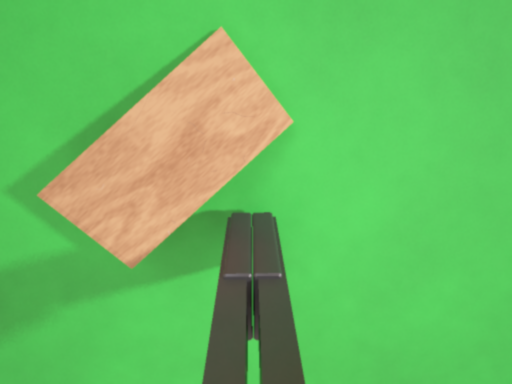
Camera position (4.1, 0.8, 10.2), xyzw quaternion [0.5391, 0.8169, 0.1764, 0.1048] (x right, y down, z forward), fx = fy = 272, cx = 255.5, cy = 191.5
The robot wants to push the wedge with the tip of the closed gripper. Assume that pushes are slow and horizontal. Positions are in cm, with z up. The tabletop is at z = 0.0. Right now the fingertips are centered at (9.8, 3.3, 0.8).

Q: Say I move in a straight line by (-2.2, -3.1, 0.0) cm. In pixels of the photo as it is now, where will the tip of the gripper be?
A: (195, 162)

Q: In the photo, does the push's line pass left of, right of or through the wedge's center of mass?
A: Right of it

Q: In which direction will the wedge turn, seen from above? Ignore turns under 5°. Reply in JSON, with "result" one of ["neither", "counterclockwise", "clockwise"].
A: {"result": "counterclockwise"}

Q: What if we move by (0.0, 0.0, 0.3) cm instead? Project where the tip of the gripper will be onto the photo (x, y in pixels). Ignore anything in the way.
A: (252, 243)

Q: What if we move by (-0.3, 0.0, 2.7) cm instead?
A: (256, 280)

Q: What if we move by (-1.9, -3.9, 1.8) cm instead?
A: (156, 180)
